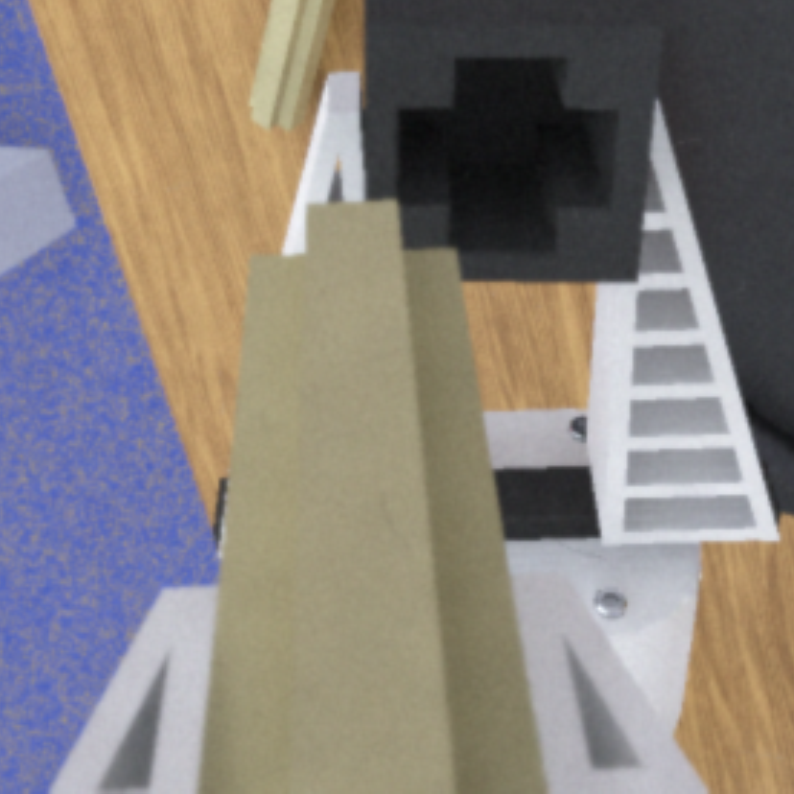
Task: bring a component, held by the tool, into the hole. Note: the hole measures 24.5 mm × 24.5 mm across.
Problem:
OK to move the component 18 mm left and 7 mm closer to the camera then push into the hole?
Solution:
Not yet. That move goes the wrong way. Tilt the component's tail end 2° left and 2° closer to the camera, pivoting on its tip. Move the component 18 mm right and 7 mm closer to the camera. Then guide it straight in.
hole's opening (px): (506, 159)
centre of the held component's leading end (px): (354, 289)
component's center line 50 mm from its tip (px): (367, 683)
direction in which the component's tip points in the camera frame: [-0.04, -0.44, 0.90]
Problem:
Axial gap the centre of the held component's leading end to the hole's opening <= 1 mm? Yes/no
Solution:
no
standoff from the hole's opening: 13 mm
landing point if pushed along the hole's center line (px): (356, 227)
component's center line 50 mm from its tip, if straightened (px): (339, 667)
